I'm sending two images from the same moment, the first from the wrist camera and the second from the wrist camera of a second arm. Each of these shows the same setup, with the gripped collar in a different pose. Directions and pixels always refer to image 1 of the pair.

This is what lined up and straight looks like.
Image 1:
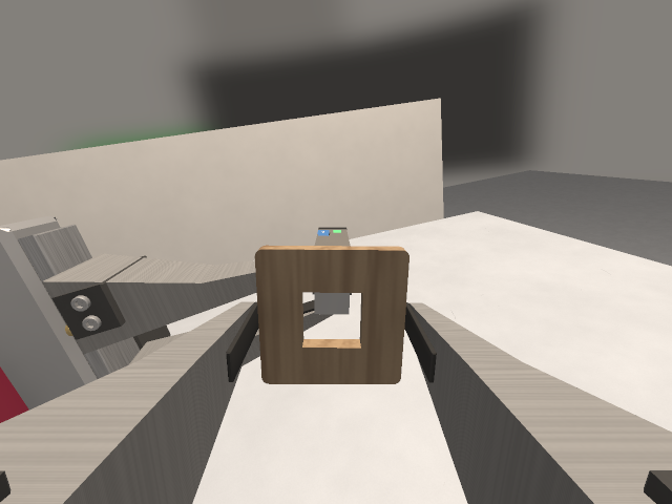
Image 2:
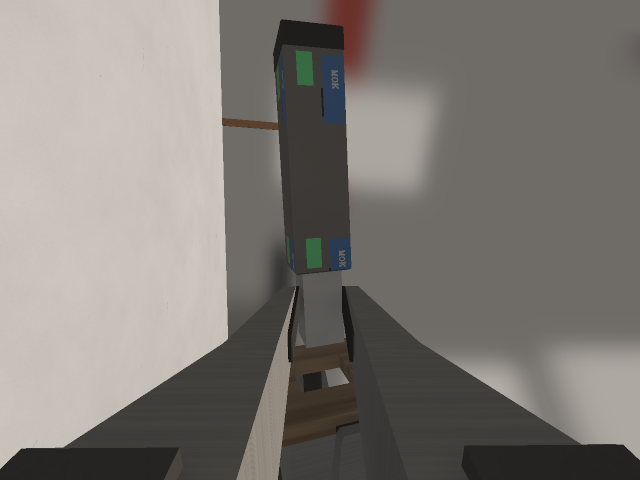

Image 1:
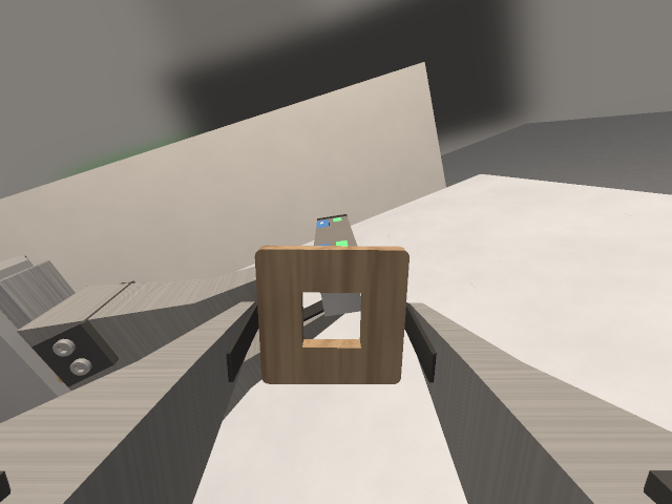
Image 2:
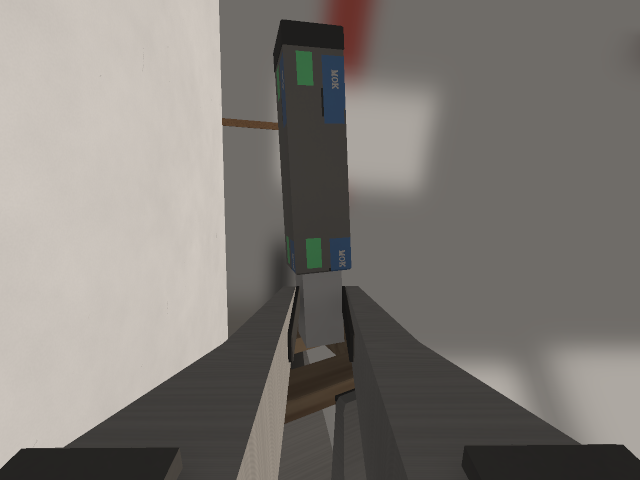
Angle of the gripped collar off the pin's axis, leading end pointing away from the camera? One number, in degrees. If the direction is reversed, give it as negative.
+2

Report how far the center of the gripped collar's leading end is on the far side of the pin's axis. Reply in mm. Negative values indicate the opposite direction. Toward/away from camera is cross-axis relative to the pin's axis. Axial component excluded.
+5.8

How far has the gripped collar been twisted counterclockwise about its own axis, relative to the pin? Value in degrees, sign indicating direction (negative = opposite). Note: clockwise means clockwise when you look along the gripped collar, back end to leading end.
-9

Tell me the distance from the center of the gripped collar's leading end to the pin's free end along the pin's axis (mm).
1.6
